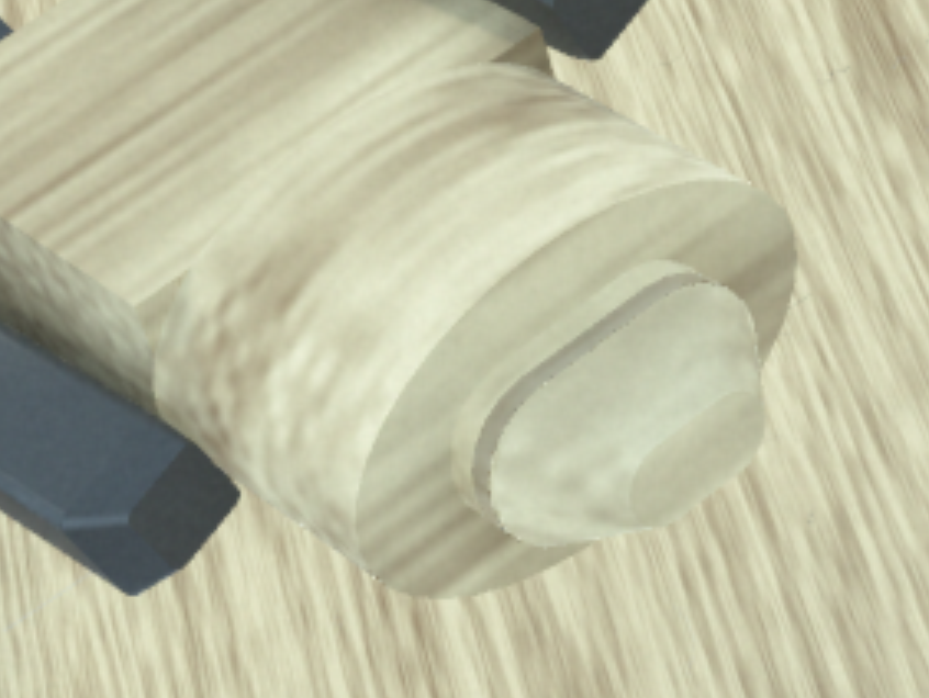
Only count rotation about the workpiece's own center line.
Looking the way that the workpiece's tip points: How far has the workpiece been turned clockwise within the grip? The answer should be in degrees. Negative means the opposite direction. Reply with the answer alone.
-17.9
